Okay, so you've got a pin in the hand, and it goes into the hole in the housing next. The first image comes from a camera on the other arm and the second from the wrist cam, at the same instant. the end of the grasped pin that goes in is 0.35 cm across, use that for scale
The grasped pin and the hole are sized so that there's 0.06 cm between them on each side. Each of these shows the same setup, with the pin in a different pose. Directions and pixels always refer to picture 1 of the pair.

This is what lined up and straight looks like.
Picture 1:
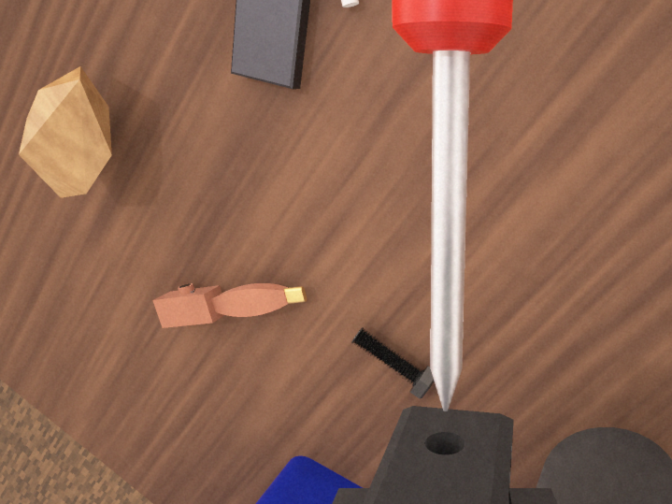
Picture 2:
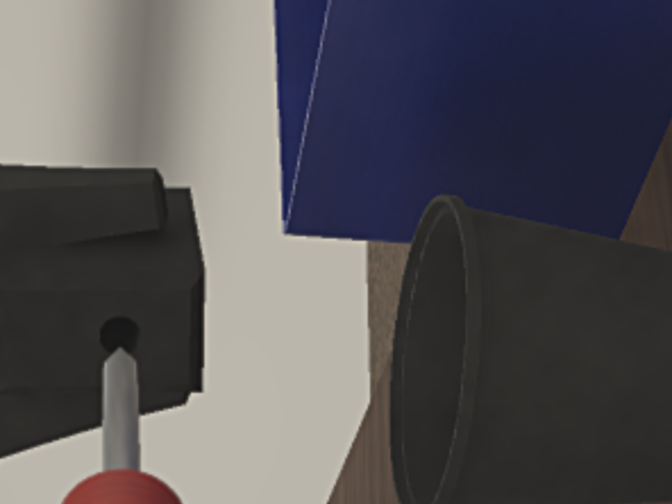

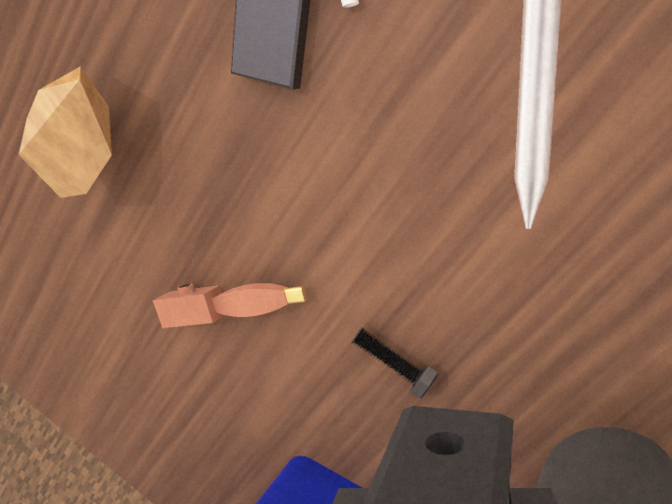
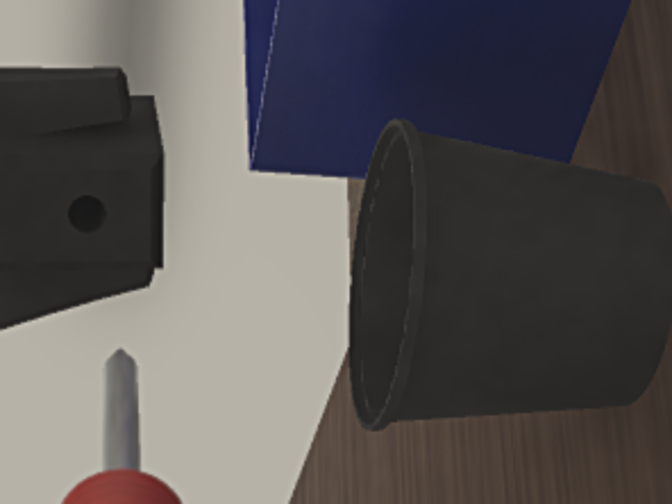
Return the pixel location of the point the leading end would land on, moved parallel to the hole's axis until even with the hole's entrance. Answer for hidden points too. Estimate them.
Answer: x=515, y=432
